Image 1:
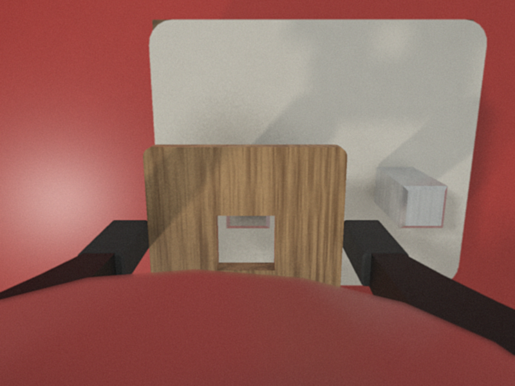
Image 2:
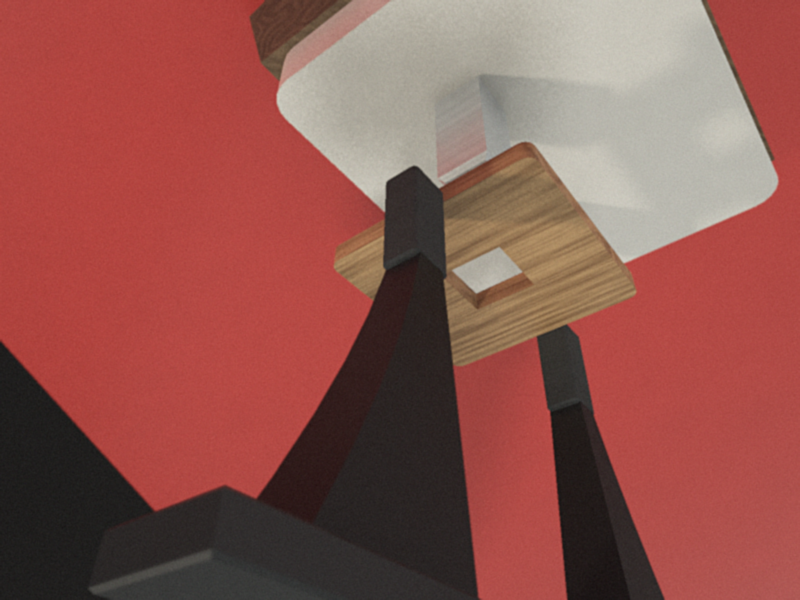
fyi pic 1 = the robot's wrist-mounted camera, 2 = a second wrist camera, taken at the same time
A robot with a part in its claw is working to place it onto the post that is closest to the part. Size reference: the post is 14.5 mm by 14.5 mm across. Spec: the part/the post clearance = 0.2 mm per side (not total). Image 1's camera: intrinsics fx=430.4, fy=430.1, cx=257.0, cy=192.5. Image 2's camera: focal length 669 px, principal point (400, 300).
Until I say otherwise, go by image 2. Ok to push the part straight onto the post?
Yes. It's lined up and straight, so slide it straight on.
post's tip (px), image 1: (247, 208)
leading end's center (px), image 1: (246, 236)
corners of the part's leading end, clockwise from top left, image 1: (147, 144), (343, 144), (334, 319), (158, 319)
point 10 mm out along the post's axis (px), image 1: (247, 218)
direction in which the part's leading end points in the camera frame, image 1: [0.00, -0.25, 0.97]
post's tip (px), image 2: (477, 186)
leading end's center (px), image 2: (486, 263)
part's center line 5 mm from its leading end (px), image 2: (487, 280)
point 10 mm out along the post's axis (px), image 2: (480, 213)
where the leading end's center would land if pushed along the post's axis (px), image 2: (478, 186)
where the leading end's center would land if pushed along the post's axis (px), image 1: (248, 208)
